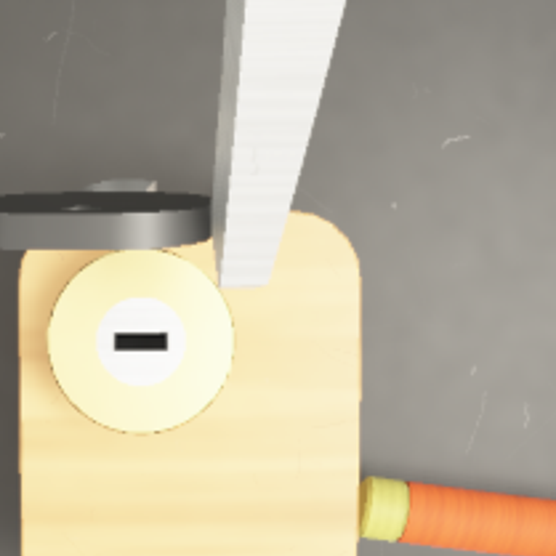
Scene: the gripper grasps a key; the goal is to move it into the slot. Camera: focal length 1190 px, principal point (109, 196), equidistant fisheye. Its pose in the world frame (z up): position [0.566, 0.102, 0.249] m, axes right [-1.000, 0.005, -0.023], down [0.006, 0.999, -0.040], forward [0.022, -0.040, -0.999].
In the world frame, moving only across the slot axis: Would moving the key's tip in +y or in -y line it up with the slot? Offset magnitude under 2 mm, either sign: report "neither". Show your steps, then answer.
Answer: Move right ≈ 2.2 mm, along [-1.00, 0.01, 0.00]
Move down in the image ≈ 23.2 mm, along [0.01, 1.00, 0.00]
y: 2.2 × 0.01 + 23.2 × 1.0 = 23.2 mm
Answer: +y

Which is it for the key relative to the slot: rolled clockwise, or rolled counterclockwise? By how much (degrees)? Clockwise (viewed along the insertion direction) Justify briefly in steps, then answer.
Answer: Across its leading end, its midline runs from (125, 179) to (125, 197)
Matched to the slot, that would run from (125, 179) to (125, 197)
So it's rolled about 0°
Answer: 0°

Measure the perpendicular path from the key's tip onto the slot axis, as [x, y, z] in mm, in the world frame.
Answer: [-2.1, 23.2, 0.0]

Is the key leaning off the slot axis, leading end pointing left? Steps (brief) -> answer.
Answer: Leading end at (125, 188)
50 mm back along its center line: (74, 230)
If it were straight, that would be at (120, 162)
The difference has a component of 45.8 px left
At about 10.96 px/mm, that's 45.8 / 10.96 = 4.2 mm
Its tail end leans asin(4.2 / 50) = 5° that way, so its leading end points right
Answer: No

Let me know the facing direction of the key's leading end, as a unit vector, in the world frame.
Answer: [-0.08, -0.12, -0.99]

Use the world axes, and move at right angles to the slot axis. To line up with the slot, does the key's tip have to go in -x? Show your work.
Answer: Move right ≈ 2.2 mm, along [-1.00, 0.01, 0.00]
Move down in the image ≈ 23.2 mm, along [0.01, 1.00, 0.00]
x: 2.2 × -1.0 + 23.2 × 0.01 = -2.0 mm
Answer: Yes

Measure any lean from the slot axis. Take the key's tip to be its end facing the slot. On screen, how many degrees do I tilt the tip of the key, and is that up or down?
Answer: 7°, down

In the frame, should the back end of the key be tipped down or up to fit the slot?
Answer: up

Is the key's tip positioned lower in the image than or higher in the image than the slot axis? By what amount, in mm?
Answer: Higher, 23.2 mm

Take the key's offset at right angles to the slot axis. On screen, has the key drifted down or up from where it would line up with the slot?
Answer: Up

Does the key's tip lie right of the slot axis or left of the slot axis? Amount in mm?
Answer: Left, 2.2 mm

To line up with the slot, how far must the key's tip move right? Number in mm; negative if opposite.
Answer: 2.2
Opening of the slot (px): (141, 341)
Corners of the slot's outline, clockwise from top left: (112, 332), (169, 331), (169, 351), (112, 351)
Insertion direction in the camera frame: [0.02, 0.04, 1.00]
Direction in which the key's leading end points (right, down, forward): [0.11, -0.09, 0.99]

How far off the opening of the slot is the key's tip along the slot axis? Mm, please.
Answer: Can't tell exactly from nearly end-on: roughly 19 to 39 mm. A side view would settle it.
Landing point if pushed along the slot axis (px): (127, 198)
